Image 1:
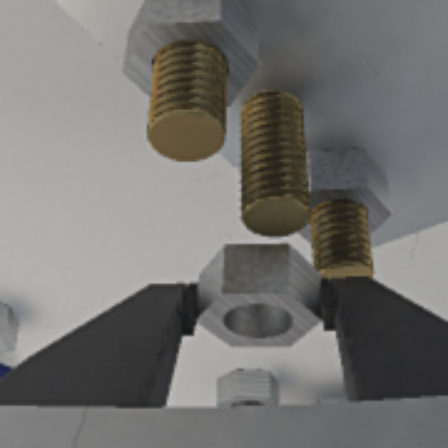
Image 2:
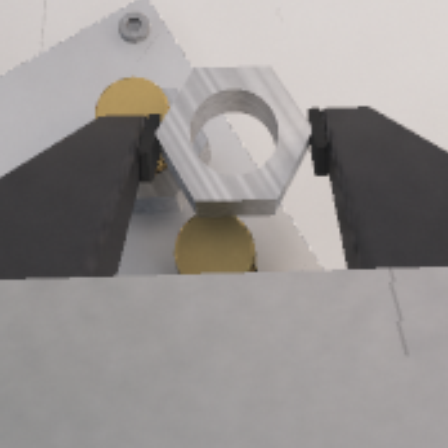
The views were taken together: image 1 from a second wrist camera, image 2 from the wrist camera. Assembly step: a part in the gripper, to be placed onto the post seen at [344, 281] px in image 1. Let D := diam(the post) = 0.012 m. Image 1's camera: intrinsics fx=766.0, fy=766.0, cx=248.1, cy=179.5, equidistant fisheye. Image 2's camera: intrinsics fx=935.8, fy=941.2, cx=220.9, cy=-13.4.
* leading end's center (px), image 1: (259, 272)
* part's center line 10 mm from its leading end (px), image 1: (258, 320)
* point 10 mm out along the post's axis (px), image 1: (348, 327)
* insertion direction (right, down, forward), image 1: [-0.01, -0.79, 0.61]
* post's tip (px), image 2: (131, 110)
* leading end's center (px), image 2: (234, 152)
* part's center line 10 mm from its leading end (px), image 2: (234, 131)
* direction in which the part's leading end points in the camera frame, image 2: [0.01, 0.44, 0.90]
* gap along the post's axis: 2.1 mm
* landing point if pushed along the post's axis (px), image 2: (234, 156)
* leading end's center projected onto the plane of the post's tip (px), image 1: (259, 263)

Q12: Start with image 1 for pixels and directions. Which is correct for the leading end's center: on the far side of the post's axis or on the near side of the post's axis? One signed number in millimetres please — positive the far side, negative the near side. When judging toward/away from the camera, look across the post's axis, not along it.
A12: -8.5

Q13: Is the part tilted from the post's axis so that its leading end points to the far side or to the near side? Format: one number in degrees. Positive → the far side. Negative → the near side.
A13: 2

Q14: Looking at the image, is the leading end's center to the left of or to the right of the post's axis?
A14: left

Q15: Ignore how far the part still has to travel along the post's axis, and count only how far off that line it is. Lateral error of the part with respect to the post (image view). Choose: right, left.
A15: Left

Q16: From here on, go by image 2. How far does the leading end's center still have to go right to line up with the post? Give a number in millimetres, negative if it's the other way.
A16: -13.5
